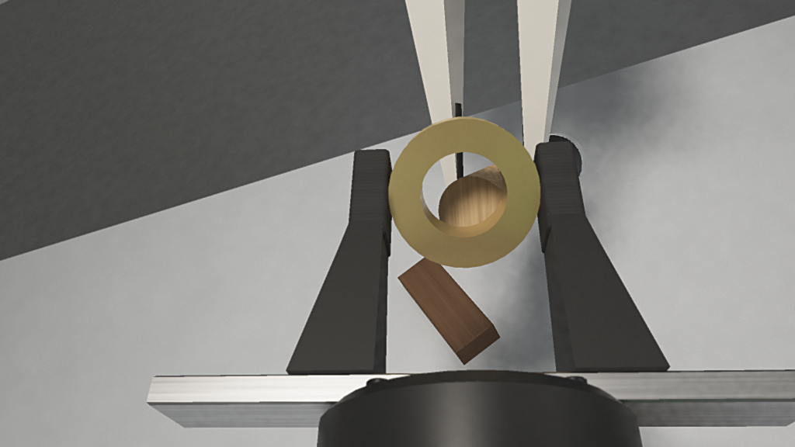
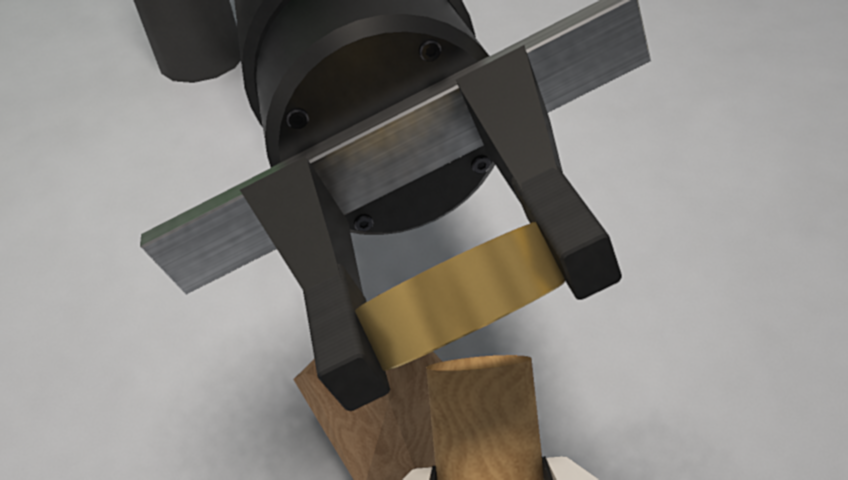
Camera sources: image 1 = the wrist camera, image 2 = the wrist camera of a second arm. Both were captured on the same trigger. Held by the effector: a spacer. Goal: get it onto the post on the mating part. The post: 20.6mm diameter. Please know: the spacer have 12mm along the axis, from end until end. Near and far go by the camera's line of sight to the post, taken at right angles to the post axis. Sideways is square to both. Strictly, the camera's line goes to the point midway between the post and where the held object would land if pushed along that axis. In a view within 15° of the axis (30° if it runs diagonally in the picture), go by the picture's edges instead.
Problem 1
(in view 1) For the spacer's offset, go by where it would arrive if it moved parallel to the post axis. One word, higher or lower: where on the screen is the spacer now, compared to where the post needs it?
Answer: higher
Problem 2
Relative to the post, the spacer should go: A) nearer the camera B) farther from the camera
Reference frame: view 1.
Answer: B
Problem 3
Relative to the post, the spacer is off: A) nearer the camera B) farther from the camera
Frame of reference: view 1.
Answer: A
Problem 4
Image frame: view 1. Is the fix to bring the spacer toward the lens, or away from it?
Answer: Away from the lens, 3.8 mm.
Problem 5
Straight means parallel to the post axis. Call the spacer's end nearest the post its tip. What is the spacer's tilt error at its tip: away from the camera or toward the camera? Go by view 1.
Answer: The tip is off by 18° away from the camera.
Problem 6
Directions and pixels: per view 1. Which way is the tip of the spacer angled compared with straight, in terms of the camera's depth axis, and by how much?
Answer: Away from the camera, 18°
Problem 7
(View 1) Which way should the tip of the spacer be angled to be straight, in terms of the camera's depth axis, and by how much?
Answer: Toward the camera, 18°
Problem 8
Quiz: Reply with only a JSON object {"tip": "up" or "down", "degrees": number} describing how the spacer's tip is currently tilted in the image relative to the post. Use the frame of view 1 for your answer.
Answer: {"tip": "up", "degrees": 10}
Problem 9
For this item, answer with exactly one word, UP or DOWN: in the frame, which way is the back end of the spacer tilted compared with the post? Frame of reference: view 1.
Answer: DOWN
